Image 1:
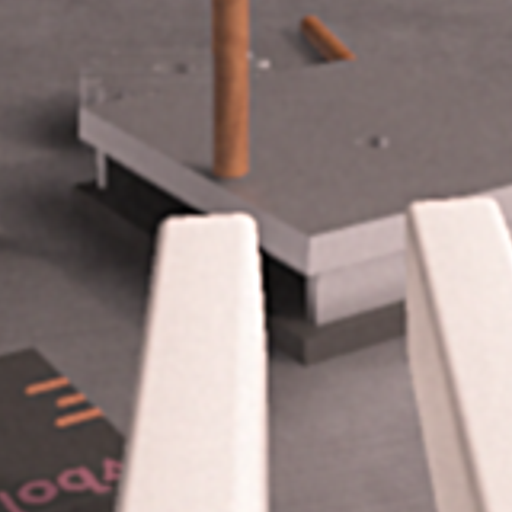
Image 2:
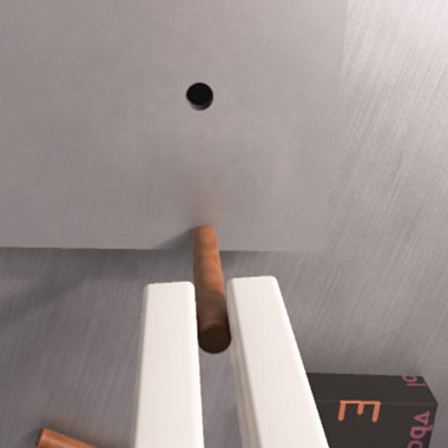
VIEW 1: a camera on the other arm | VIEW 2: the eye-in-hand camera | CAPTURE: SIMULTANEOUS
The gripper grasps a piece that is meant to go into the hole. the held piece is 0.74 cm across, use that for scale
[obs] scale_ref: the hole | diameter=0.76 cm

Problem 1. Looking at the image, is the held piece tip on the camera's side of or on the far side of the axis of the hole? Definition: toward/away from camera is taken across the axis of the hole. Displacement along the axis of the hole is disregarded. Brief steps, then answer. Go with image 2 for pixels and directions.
Image 2: tip at (203, 236), hole at (199, 96)
Image 1: tip at (230, 172), hole at (374, 141)
Let g be the gap along the axis, d the offset away from image 2's camera, and s the offset to the right in image 2
s ≈ -3.7 mm
In image 2 it looks 39.1 mm out along the axis: 0.17 g + 0.98 d + 0.05 s = 39.1
In image 1 it looks -7.5 mm out along the axis: 0.95 g - 0.24 d - 0.22 s = -7.5
Solving: g = 1.3 mm, d = 39.9 mm
Answer: far side
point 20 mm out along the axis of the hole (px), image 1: (377, 56)
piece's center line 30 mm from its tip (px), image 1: (230, 33)
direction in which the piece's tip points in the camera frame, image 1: [-0.02, 0.93, 0.36]
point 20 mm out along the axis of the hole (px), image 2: (202, 111)
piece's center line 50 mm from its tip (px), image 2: (211, 312)
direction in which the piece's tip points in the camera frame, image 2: [-0.05, -0.39, 0.92]
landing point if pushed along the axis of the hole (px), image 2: (203, 235)
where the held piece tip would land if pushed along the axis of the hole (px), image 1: (230, 177)
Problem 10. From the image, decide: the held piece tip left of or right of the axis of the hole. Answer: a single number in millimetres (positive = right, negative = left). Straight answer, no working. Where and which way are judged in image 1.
-31.2
